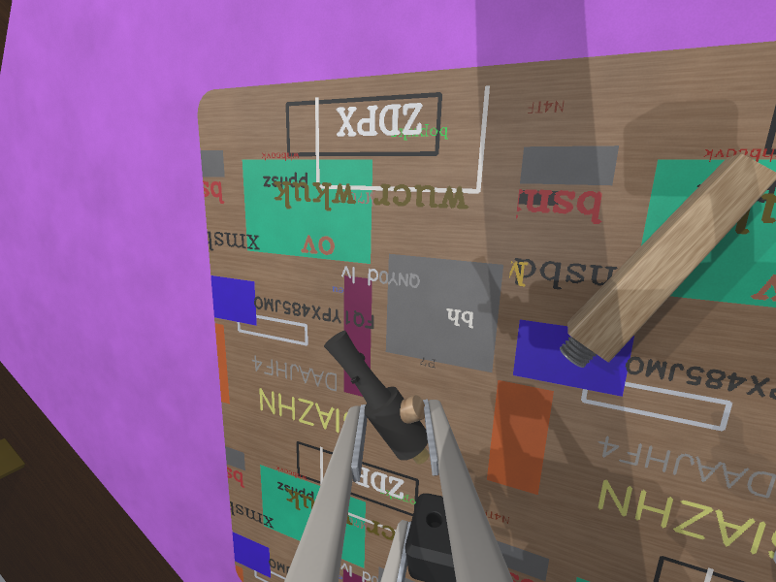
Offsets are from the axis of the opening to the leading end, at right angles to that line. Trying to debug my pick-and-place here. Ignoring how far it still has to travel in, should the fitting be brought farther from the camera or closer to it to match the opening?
Closer
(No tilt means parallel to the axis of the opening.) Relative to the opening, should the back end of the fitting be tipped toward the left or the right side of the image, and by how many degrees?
Toward the right side, 27 degrees
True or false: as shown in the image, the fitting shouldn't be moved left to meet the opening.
True
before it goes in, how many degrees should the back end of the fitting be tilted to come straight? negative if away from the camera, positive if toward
+12°
